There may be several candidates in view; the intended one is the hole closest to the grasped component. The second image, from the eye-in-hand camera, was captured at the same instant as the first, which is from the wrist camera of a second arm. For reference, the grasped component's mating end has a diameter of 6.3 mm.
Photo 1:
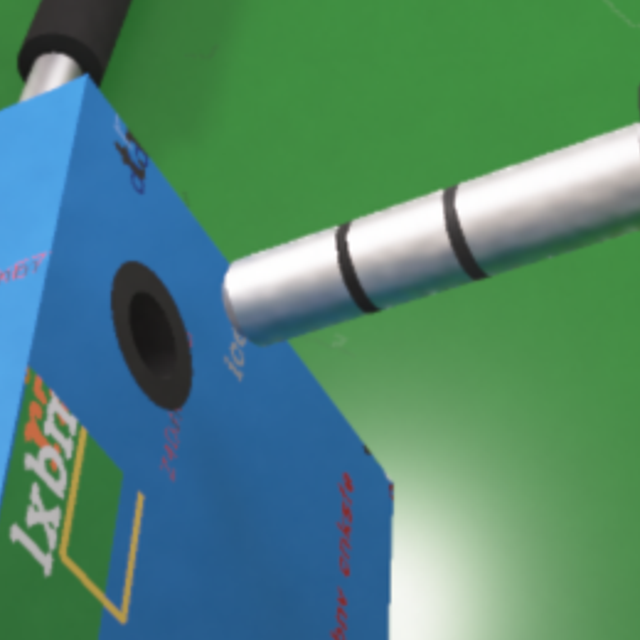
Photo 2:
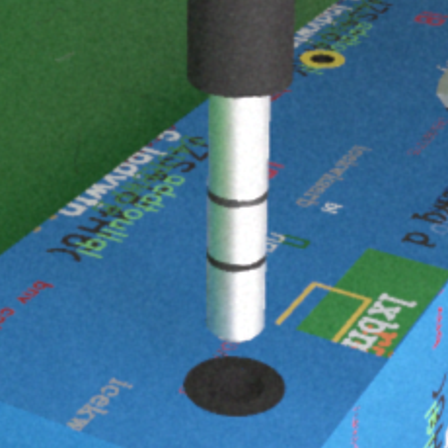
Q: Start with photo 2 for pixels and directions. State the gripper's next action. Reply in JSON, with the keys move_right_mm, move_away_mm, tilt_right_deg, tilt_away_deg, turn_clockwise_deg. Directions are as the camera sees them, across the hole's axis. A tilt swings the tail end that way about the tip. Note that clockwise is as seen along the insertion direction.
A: {"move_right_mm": 0.1, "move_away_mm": 0.0, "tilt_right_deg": 0, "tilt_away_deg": 0, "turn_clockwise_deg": 0}
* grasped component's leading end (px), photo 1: (238, 307)
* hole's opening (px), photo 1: (152, 335)
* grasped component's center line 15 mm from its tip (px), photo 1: (440, 241)
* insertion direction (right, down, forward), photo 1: [-0.79, 0.28, 0.54]
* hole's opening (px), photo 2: (234, 385)
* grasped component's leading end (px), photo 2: (234, 330)
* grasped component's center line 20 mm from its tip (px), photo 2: (238, 164)
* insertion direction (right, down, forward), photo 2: [0.00, 0.96, 0.29]
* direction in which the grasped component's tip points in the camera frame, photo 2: [0.00, 0.96, 0.29]
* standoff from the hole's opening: 6.9 mm
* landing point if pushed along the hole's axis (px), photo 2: (233, 385)
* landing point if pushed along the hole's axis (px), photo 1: (153, 335)
